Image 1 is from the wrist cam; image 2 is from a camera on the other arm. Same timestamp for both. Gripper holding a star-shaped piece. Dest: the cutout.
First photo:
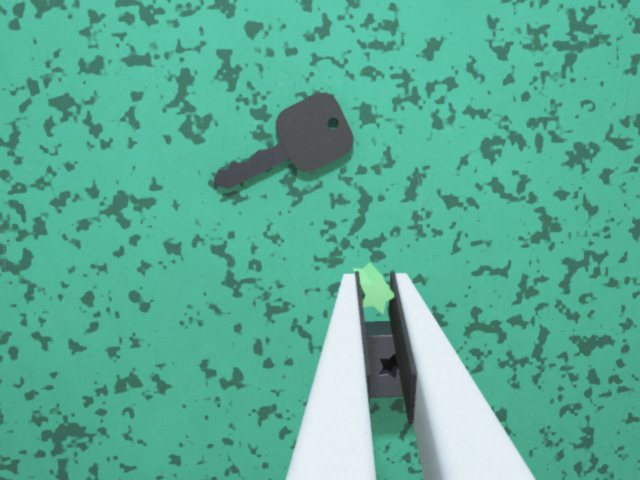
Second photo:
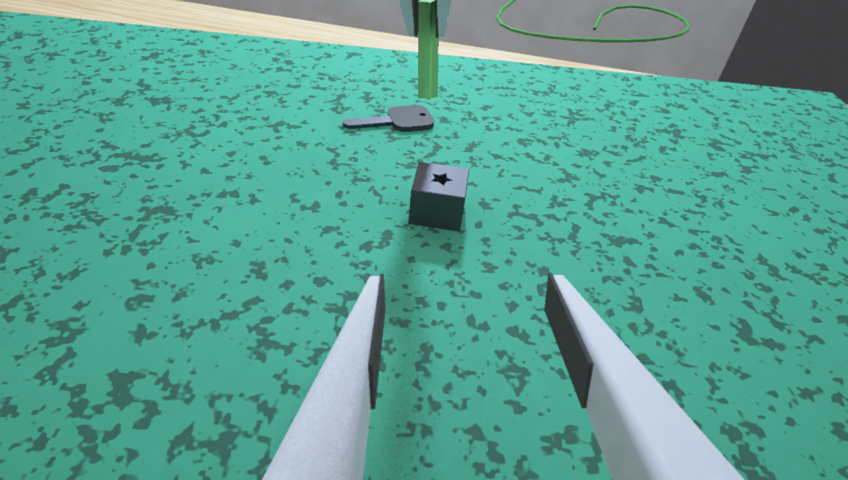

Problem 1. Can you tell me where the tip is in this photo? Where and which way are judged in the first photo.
(365, 277)

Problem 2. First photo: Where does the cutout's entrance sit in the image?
(391, 366)

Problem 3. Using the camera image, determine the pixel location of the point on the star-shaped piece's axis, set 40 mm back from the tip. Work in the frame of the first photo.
(376, 294)

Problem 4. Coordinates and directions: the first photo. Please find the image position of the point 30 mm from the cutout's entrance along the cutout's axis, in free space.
(411, 400)

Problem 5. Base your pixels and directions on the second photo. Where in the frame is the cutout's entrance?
(441, 178)

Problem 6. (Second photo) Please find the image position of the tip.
(427, 96)

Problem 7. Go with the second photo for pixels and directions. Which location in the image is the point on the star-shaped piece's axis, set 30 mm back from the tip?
(427, 28)

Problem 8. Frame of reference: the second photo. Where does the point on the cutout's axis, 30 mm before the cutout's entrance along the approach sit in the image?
(449, 116)

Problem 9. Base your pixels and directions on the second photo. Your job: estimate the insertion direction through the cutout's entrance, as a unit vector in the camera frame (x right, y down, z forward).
[-0.08, 0.75, 0.66]

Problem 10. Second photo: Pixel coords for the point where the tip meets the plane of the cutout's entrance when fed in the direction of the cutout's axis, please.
(423, 134)

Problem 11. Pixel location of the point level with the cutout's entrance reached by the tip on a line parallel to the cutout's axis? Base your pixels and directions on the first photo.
(355, 266)

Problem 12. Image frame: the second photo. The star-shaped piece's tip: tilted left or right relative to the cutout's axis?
right

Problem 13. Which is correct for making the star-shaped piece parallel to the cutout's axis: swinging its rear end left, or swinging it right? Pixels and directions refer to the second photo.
right

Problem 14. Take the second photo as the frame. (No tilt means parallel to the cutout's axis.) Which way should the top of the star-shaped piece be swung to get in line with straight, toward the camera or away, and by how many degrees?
Toward the camera, 5°

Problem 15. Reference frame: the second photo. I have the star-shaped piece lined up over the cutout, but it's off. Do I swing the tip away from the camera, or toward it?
Away from the camera.

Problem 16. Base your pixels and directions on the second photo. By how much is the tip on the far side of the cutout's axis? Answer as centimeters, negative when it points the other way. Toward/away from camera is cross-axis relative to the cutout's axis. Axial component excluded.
3.68

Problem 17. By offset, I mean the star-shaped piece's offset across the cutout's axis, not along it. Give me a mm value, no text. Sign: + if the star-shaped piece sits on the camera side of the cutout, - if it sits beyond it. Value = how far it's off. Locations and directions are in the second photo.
-36.8

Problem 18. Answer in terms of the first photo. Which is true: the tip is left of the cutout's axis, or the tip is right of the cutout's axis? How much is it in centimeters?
left, 1.28 cm

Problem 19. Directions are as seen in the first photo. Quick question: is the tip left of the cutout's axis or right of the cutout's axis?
left

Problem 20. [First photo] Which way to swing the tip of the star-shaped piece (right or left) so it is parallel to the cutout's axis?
left
